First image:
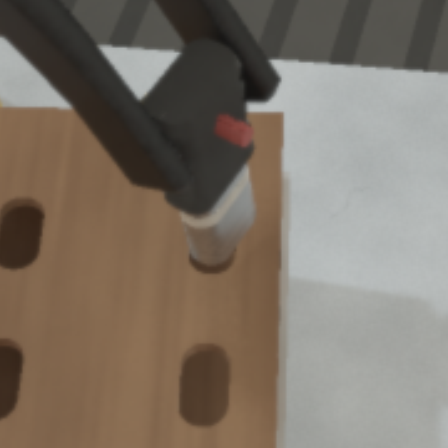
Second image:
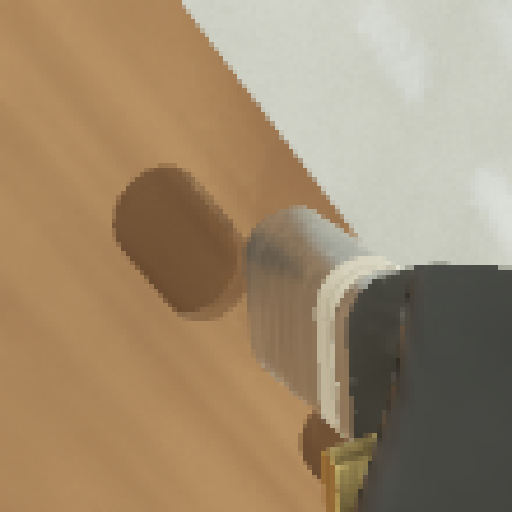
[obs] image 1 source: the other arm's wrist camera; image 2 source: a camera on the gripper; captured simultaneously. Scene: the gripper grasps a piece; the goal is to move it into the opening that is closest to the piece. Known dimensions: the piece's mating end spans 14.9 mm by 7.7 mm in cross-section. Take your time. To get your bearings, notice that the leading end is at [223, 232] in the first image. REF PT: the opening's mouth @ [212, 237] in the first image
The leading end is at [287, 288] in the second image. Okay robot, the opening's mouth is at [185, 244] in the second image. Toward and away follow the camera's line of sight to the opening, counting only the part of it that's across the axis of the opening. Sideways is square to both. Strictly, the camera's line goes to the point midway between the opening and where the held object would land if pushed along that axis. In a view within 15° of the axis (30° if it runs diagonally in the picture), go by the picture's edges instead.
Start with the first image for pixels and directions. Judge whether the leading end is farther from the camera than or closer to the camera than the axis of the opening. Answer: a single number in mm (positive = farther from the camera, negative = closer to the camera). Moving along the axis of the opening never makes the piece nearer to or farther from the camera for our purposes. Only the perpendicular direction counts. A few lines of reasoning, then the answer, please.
The first image: leading end at [223, 232], opening at [212, 237]
The second image: leading end at [287, 288], opening at [185, 244]
Let g be the gap along the axis, d the offset away from the first image's camera, and s the offset to the right in the first image
s ≈ 1.9 mm
In the first image it looks 0.8 mm out along the axis: 0.54 g + 0.84 d - 0.01 s = 0.8
In the second image it looks 9.1 mm out along the axis: 0.54 g - 0.82 d + 0.2 s = 9.1
Solving: g = 8.9 mm, d = -4.8 mm
Answer: -4.8

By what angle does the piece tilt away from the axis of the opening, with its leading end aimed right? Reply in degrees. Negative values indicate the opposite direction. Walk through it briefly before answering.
Leading end at [223, 232]
30 mm back along its center line: [201, 133]
If it were straight, that would be at [219, 129]
The difference has a component of 17.9 px left
At about 6.26 px/mm, that's 17.9 / 6.26 = 2.9 mm
Its tail end leans asin(2.9 / 30) = 6° that way, so its leading end points right
Answer: 6

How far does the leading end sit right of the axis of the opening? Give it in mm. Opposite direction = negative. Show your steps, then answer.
Leading end at [223, 232], opening at [212, 237]
Gap along the axis ≈ 8.9 mm
Pushed straight in, it lands at [224, 258]
Its miss has a component of 10.7 px right
Scale that way ≈ 5.47 px/mm
Offset = 10.7 / 5.47 = 2.0 mm
Answer: 2.0

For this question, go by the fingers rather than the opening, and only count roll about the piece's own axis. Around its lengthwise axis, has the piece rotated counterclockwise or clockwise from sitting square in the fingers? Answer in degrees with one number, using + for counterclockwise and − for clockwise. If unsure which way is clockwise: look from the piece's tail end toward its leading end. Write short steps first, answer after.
Across its leading end, its midline runs from [206, 223] to [240, 240]
Square in the fingers, that would run from [207, 222] to [239, 242]
So it's rolled about 5° counterclockwise
Answer: 5

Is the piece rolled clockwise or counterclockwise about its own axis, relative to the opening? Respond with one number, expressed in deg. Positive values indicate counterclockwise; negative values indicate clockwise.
-31
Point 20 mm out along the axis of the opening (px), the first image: [209, 174]
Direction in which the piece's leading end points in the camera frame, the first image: [0.10, 0.59, 0.80]
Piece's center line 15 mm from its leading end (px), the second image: [375, 355]
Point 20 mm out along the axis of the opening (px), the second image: [308, 309]
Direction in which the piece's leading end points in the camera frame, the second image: [-0.60, -0.26, 0.76]
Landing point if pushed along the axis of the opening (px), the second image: [233, 260]
